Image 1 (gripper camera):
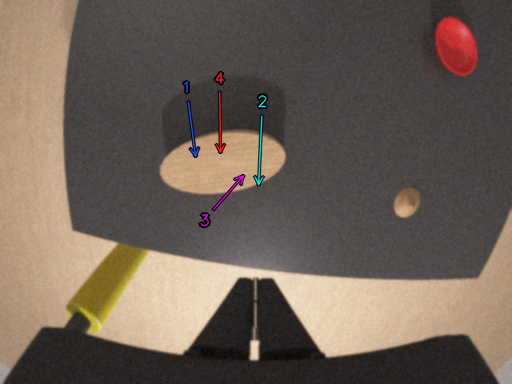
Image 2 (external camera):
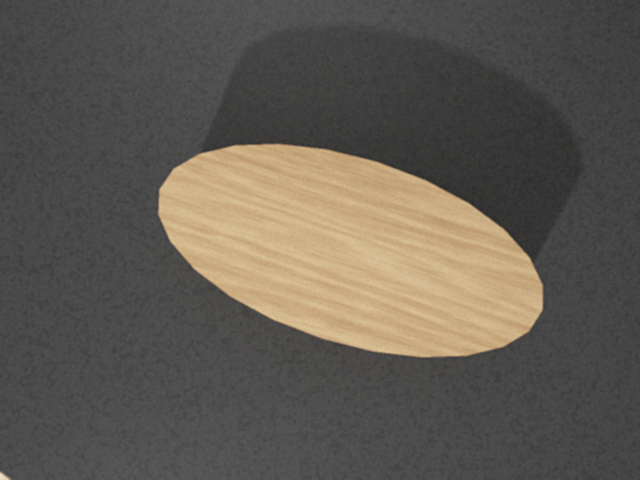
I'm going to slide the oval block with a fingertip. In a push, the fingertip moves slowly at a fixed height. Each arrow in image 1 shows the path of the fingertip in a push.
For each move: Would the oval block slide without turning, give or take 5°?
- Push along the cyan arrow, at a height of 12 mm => No
